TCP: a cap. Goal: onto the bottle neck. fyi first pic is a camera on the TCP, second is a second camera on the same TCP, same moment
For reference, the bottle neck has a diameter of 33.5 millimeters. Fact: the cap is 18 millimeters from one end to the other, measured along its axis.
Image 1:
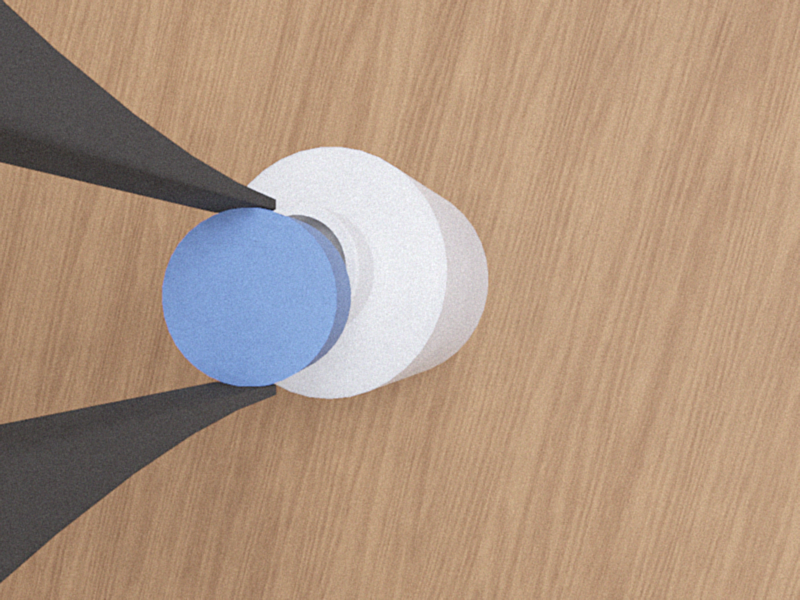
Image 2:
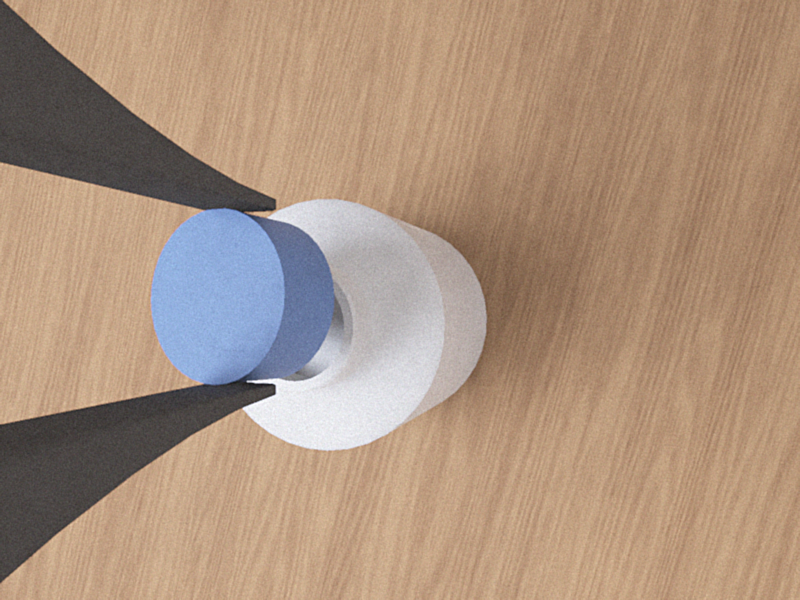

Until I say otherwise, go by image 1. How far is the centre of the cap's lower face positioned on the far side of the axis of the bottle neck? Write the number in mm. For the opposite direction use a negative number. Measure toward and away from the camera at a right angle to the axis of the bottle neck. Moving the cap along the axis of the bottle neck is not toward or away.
-0.7

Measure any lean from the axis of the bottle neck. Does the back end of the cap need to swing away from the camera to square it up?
Yes
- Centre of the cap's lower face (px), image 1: (272, 295)
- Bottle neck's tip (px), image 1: (295, 269)
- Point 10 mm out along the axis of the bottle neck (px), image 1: (276, 267)
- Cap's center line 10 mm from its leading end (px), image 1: (259, 296)
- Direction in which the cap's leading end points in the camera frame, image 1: [0.09, -0.04, 1.00]
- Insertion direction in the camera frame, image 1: [0.28, 0.00, 0.96]
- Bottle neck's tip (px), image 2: (292, 326)
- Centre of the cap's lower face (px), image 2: (268, 299)
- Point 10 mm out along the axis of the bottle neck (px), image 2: (274, 328)
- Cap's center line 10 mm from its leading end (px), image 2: (239, 297)
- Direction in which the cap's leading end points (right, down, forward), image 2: [0.47, 0.04, 0.88]
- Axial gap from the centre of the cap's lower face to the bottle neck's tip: 12.2 mm
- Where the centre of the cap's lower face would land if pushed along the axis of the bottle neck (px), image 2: (291, 300)
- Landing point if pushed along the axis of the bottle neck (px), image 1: (295, 296)
